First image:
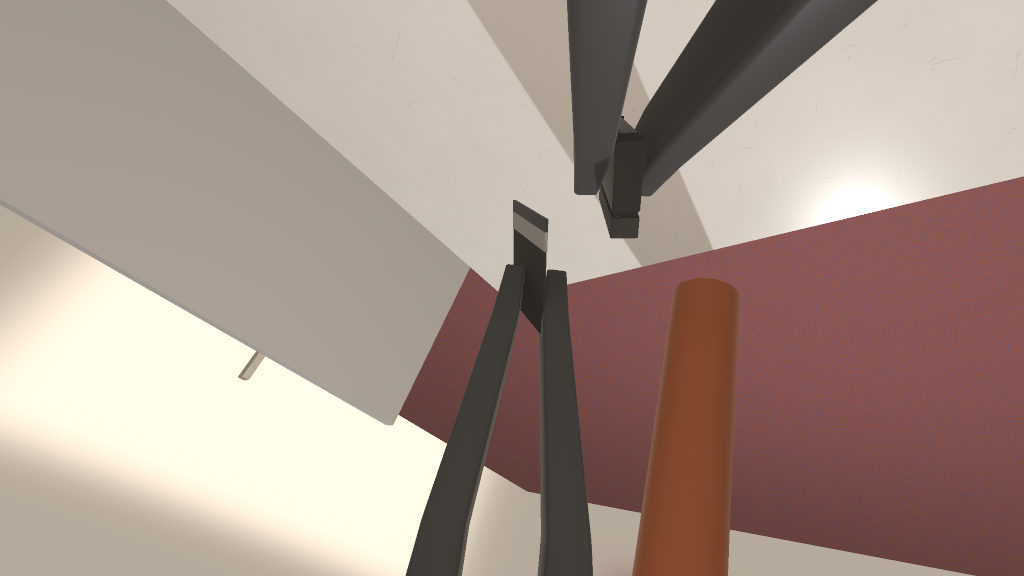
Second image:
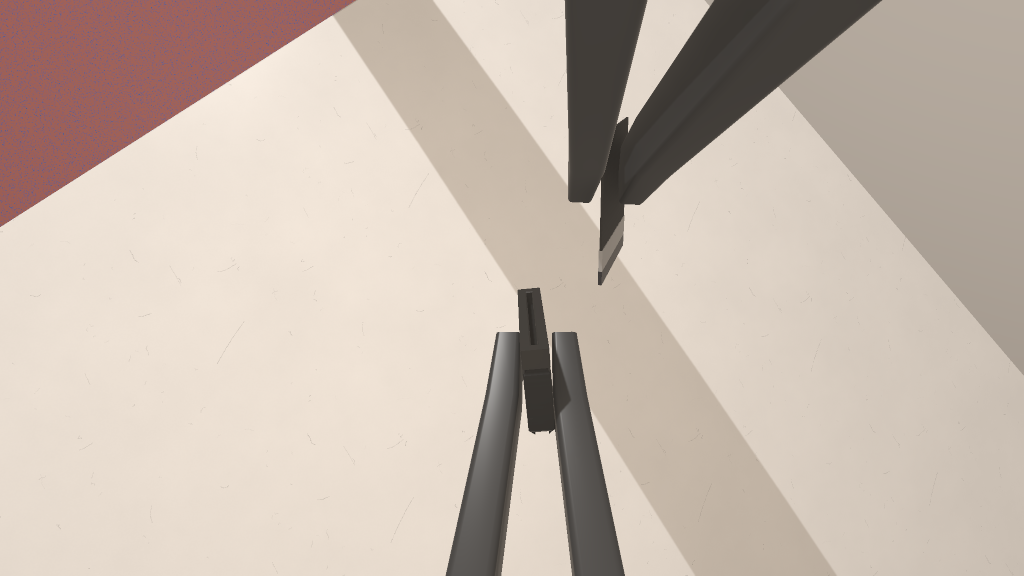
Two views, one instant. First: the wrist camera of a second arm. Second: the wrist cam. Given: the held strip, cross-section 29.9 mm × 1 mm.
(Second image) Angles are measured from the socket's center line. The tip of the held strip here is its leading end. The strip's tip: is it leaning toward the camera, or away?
away
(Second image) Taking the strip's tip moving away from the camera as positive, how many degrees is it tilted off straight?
4.0°
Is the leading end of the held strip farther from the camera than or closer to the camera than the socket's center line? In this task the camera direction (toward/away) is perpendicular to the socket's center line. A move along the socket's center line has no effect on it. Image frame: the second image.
farther
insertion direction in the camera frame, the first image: [-0.04, -0.90, -0.43]
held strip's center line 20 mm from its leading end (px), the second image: (614, 197)
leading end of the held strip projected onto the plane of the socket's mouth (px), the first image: (528, 196)
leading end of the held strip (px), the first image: (529, 208)
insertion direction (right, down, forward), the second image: [0.10, 0.92, 0.38]
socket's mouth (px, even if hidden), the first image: (616, 215)
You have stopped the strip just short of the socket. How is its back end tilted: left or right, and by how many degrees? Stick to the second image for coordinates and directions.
Right, 2.5°
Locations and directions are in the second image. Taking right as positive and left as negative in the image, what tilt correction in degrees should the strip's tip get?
2.5°
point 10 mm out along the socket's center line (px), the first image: (614, 249)
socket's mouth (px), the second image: (531, 315)
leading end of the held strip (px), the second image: (611, 263)
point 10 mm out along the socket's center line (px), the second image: (527, 279)
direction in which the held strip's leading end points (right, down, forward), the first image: [0.00, -0.93, -0.37]
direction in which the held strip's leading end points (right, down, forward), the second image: [0.06, 0.89, 0.44]
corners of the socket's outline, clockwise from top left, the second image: (526, 292), (531, 291), (537, 344), (530, 344)
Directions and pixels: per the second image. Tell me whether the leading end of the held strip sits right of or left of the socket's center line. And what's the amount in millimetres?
22.5 mm right
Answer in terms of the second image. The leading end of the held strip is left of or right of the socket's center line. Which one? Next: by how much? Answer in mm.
22.5 mm right
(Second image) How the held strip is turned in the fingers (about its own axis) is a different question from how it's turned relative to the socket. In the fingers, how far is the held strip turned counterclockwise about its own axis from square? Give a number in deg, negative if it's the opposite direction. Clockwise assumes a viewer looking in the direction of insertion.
-22.6
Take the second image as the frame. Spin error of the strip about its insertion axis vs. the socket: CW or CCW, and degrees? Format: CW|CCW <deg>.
CW 23.5
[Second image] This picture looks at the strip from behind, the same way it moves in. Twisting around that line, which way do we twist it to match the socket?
Counterclockwise.
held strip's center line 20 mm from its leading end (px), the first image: (528, 267)
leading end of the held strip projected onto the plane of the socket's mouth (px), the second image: (611, 276)
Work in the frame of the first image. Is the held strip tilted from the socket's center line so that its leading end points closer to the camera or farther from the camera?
farther
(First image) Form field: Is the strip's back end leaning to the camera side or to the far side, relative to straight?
The back end leans 4.3° to the camera side.
